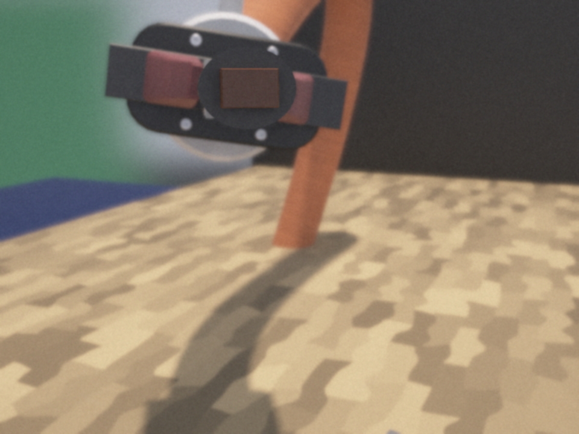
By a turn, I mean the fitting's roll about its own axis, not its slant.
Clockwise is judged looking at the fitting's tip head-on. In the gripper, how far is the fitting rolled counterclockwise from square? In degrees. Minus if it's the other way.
8.8

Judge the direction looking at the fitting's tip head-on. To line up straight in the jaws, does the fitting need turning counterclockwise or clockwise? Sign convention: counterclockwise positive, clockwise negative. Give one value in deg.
-8.8

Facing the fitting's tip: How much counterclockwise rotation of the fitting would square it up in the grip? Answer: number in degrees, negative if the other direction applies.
-8.8
